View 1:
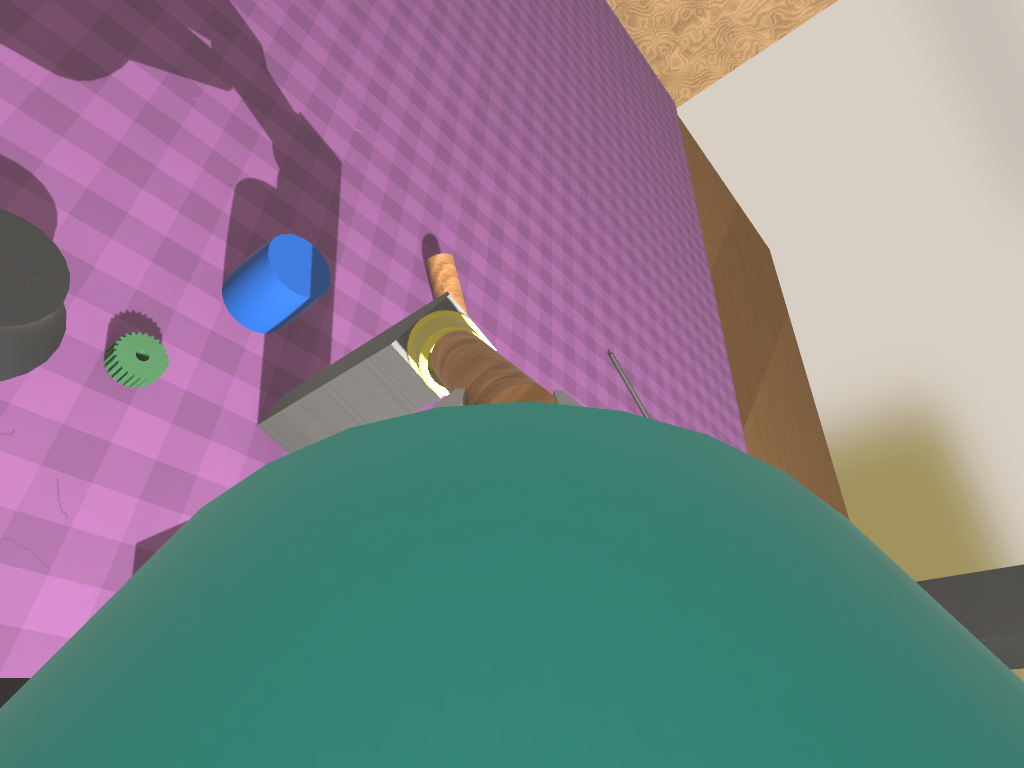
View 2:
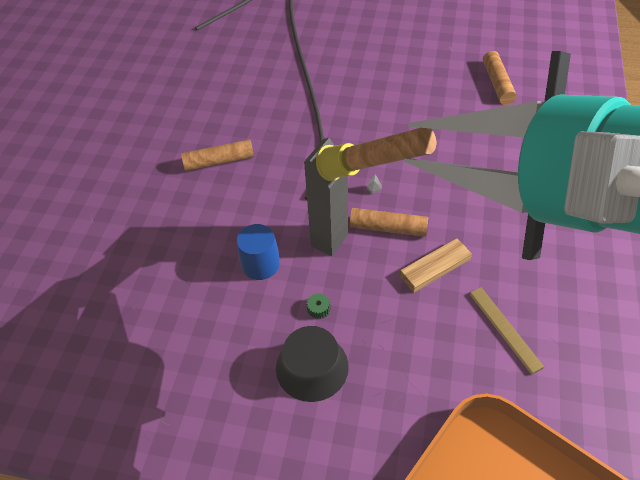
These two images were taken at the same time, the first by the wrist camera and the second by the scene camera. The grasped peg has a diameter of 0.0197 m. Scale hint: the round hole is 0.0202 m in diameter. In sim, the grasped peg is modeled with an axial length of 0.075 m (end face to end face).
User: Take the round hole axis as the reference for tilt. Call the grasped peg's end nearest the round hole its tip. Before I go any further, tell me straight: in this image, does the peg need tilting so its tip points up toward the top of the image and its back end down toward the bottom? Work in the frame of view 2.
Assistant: Yes
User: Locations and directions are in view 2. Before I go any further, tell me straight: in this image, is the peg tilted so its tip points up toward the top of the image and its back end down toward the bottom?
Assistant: No
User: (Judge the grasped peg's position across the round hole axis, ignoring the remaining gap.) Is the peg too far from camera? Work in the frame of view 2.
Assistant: No
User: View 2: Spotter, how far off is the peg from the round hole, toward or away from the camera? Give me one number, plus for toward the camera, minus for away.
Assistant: +3.8 mm
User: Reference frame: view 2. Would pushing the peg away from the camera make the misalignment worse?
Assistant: No
